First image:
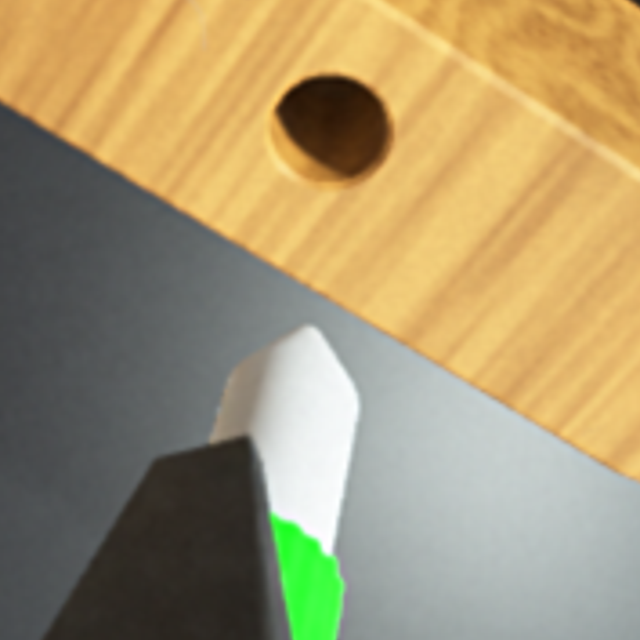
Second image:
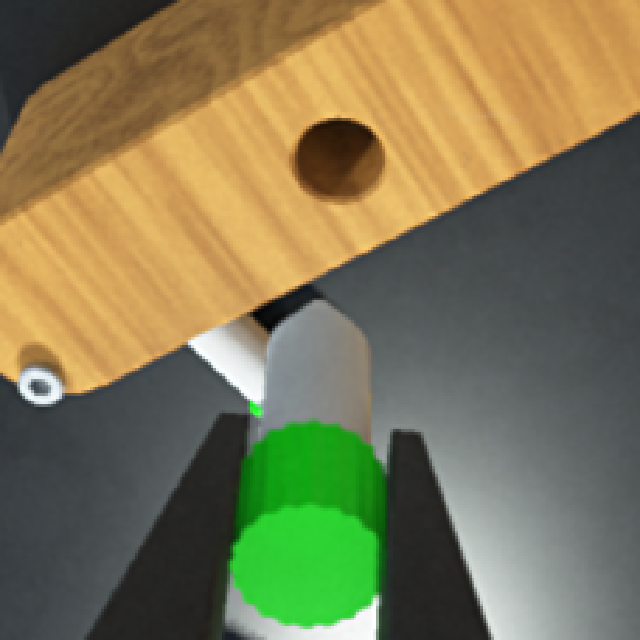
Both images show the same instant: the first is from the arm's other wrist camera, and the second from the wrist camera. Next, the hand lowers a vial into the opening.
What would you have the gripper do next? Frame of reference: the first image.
Tilt the vial's tail end 5° right, pivoting on its tip. Move the vial 0.9 mm right and 0.7 mm toward the camera. Then guide it straight in.
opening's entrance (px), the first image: x=328, y=132
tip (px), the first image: x=306, y=339
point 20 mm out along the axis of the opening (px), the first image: x=322, y=238
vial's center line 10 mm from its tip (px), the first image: x=289, y=409
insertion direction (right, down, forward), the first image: [0.09, -0.61, 0.79]
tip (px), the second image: x=319, y=310
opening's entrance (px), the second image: x=339, y=160
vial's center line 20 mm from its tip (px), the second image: x=315, y=413
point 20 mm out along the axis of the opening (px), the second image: x=330, y=244
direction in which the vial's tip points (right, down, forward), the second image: [0.05, -0.55, 0.84]
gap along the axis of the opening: 35.2 mm
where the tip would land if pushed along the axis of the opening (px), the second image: x=337, y=152
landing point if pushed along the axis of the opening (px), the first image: x=319, y=138
